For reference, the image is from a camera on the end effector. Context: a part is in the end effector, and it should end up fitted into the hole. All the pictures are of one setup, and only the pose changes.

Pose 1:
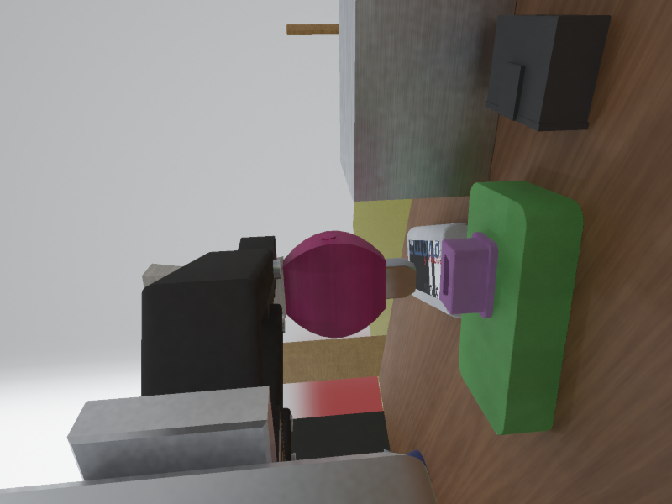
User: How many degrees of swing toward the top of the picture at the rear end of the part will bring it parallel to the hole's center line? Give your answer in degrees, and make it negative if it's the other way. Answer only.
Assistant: 0
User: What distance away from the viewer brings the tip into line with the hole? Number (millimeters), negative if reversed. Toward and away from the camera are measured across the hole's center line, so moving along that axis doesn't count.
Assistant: 0.1
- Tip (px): (414, 279)
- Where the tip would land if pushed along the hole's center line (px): (446, 277)

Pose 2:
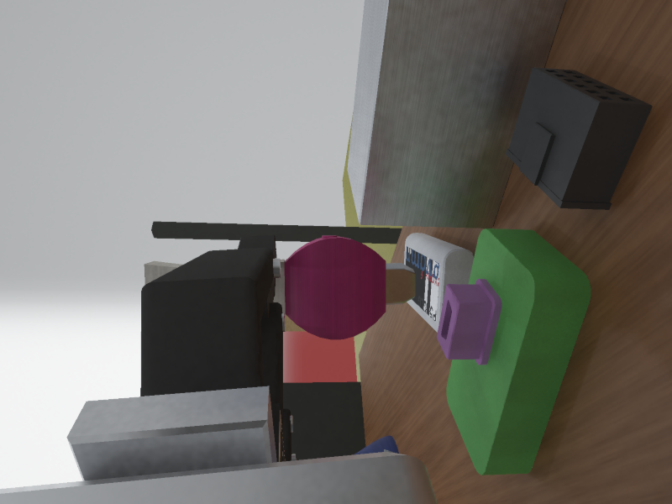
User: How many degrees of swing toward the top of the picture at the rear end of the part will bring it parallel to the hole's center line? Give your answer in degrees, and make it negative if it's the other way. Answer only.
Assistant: 2
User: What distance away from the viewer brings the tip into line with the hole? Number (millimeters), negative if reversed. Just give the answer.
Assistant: 1.5
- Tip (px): (413, 284)
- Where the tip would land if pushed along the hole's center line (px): (447, 284)

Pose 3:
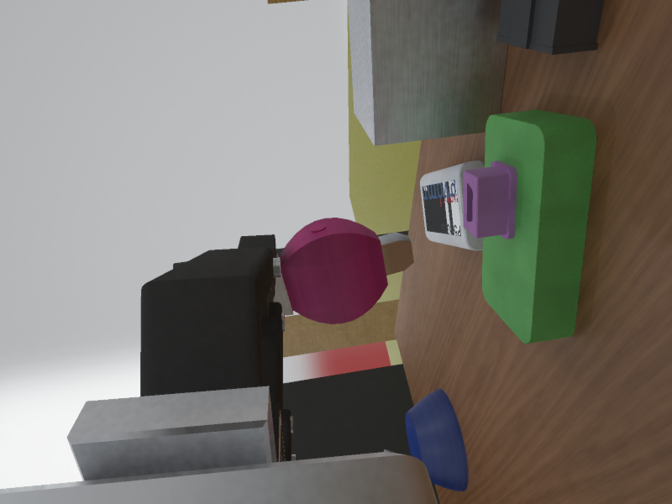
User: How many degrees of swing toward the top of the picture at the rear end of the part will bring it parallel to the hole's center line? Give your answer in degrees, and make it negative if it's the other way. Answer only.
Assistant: 7
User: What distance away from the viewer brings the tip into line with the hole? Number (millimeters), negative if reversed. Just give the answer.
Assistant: 13.0
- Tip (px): (411, 250)
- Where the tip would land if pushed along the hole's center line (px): (487, 239)

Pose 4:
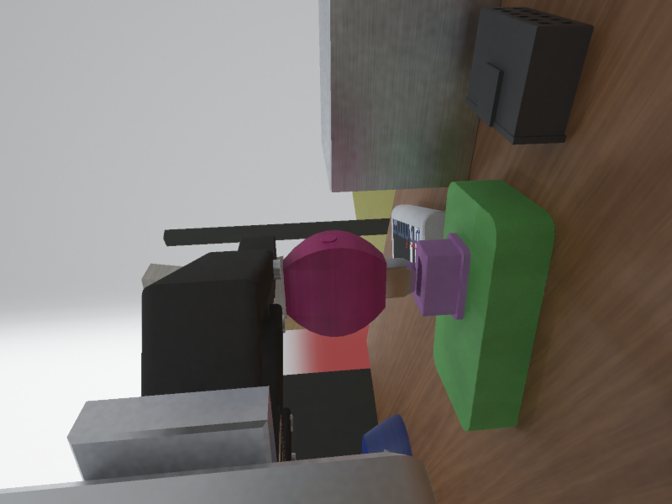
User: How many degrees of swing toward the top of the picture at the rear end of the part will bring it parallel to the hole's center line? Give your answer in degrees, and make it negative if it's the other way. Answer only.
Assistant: 0
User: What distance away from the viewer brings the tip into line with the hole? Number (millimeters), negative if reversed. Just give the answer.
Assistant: 0.0
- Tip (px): (414, 278)
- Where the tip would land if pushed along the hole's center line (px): (419, 278)

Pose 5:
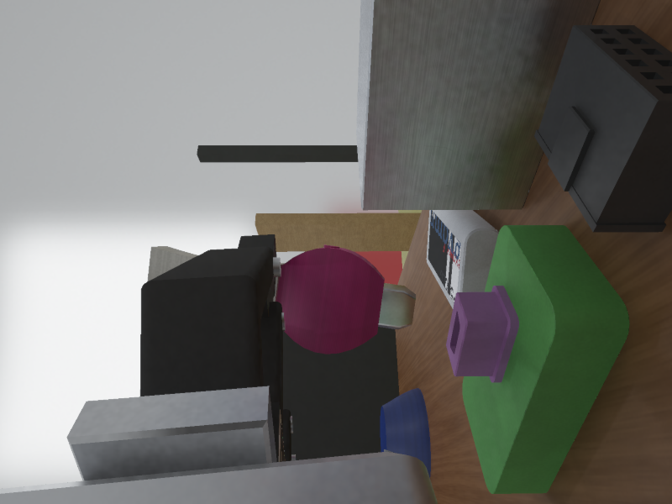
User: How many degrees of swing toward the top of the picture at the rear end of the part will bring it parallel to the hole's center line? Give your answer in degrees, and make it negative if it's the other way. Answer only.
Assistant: -9
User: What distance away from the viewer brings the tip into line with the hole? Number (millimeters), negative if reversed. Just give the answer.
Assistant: -9.2
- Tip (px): (413, 310)
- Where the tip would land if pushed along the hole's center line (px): (447, 310)

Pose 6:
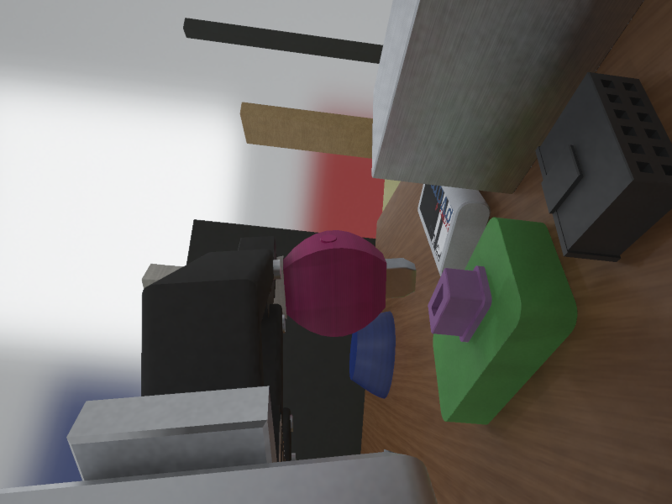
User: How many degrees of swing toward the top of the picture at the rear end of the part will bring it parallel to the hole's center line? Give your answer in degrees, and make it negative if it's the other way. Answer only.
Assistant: 9
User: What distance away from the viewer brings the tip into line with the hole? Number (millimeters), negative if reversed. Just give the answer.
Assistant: 8.5
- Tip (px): (414, 278)
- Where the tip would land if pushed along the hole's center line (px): (446, 282)
